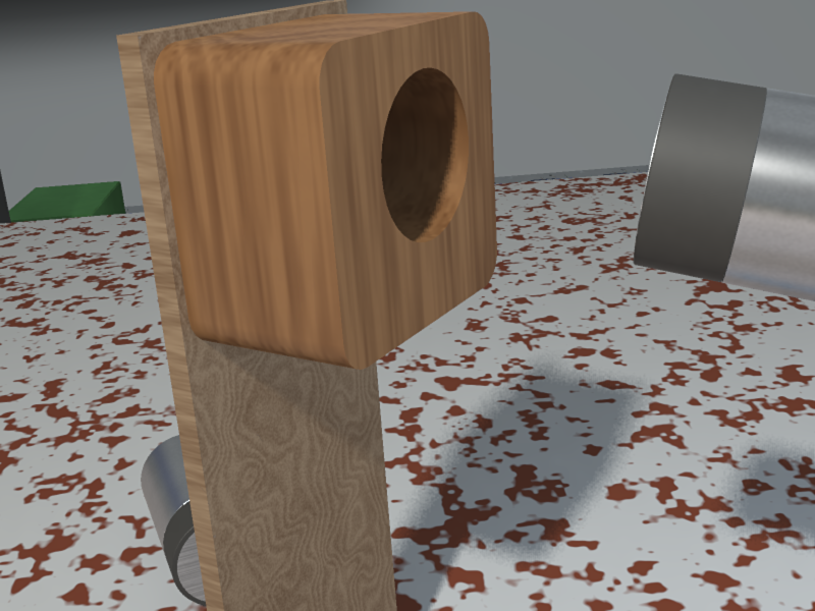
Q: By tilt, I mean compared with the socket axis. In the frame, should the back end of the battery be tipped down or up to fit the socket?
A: up
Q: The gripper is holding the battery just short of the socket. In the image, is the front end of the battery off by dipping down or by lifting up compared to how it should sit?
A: up
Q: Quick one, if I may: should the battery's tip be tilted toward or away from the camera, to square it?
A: Away
